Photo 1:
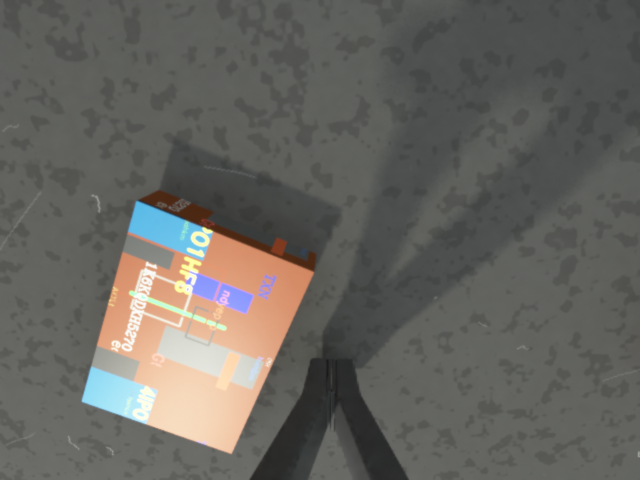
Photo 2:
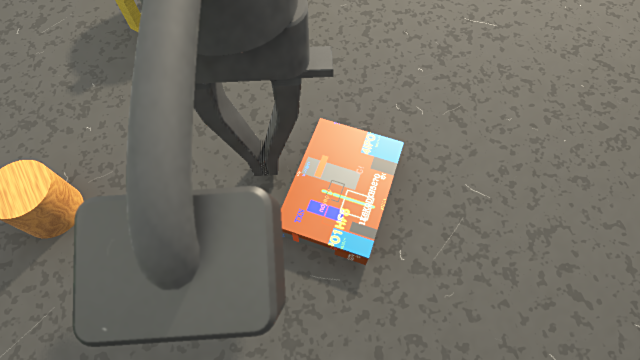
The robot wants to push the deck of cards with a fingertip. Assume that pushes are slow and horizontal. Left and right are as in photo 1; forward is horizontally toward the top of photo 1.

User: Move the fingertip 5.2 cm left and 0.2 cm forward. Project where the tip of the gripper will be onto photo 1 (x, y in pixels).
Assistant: (213, 369)

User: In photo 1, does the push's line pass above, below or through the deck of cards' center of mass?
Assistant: Below it

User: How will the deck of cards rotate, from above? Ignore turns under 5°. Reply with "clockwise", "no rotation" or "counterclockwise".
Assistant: clockwise
